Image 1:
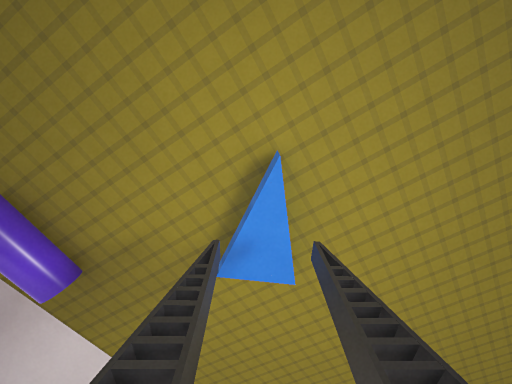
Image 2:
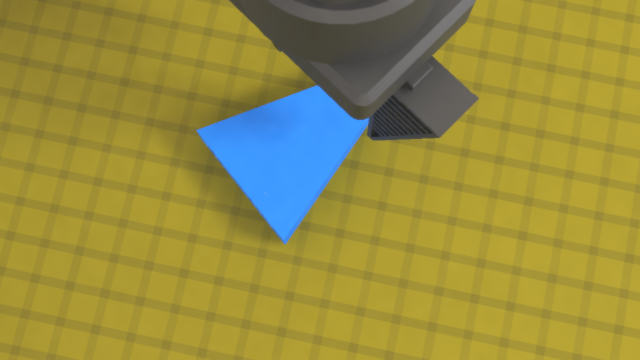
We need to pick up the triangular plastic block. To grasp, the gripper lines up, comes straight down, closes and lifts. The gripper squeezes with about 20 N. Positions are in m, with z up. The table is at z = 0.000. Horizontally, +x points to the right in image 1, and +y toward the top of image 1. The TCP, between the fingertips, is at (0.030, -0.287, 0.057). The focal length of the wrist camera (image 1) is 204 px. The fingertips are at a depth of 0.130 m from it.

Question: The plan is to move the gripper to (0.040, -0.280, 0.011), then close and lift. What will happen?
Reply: It's held firmly, and lifts cleanly.

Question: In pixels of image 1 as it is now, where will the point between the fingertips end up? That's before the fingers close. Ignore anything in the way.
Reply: (275, 208)
